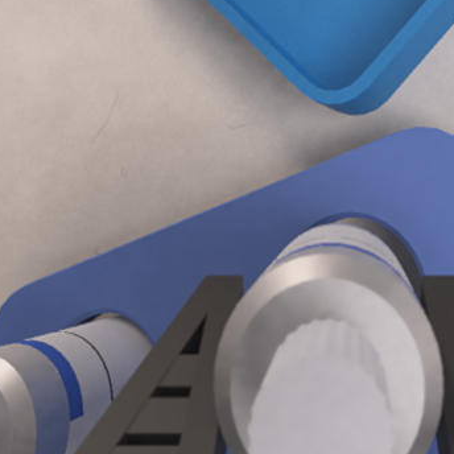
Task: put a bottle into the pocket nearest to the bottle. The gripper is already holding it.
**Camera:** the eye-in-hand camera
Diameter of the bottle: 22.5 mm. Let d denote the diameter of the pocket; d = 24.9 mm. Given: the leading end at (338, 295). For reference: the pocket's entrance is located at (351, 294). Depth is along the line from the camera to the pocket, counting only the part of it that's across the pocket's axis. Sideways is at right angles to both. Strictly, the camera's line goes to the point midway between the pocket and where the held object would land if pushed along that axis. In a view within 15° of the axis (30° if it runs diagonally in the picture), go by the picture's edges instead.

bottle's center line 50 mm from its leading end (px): (324, 403)
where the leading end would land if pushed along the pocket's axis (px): (350, 290)
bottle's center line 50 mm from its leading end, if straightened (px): (184, 366)
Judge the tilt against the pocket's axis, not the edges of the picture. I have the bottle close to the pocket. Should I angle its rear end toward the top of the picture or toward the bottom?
Top
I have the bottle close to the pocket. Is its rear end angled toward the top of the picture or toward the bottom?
Bottom
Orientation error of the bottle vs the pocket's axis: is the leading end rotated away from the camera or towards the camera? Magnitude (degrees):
away, 13 degrees
